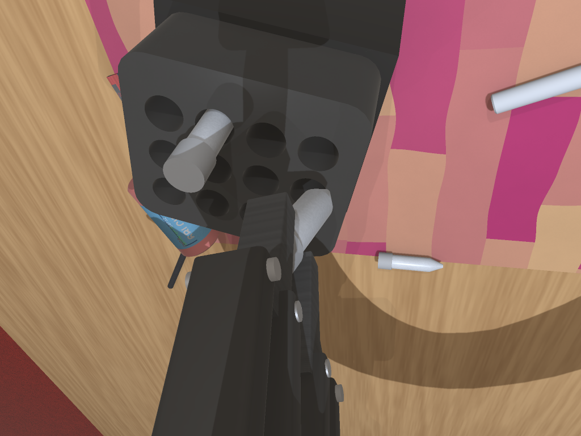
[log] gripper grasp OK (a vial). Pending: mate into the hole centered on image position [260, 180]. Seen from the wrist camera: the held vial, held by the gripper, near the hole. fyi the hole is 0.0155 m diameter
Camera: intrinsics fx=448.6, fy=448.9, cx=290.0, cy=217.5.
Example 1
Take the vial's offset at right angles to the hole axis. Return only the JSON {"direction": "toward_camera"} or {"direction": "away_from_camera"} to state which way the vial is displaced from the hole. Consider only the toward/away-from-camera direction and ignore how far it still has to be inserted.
{"direction": "toward_camera"}

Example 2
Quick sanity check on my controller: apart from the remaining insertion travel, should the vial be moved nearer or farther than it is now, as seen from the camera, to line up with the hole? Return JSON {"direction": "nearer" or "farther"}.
{"direction": "farther"}

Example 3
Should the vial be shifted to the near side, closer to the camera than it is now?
No

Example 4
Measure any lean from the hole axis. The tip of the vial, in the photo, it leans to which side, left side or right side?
right

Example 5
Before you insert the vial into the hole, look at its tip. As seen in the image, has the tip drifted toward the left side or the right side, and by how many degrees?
The right side, 14 degrees

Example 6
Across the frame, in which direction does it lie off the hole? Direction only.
right

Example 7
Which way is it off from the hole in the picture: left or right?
Right

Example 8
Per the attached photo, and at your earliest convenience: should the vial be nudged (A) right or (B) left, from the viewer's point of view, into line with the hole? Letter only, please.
B

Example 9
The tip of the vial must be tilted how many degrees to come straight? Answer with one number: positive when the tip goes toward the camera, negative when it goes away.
+12°

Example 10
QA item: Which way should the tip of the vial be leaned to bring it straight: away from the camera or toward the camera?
The tip should be leaned 12° toward the camera.
